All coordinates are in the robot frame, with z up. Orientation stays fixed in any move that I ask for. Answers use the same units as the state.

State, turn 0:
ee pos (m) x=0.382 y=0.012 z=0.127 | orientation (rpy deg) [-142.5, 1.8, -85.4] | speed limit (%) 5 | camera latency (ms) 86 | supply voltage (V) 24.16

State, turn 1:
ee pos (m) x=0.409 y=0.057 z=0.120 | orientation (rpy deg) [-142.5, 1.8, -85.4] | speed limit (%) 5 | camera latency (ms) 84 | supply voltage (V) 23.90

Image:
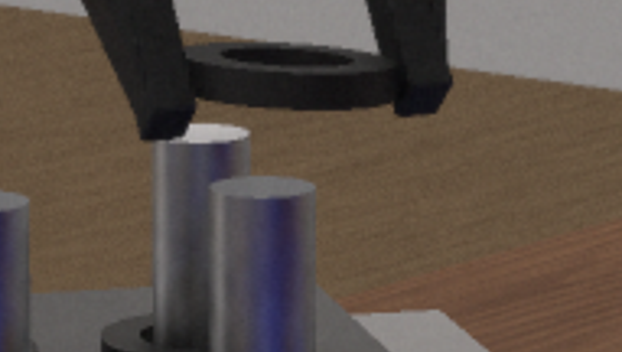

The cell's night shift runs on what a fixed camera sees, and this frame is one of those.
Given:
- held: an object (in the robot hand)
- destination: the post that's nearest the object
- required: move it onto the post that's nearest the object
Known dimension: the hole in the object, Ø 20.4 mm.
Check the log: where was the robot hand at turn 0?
x=0.382 y=0.012 z=0.127
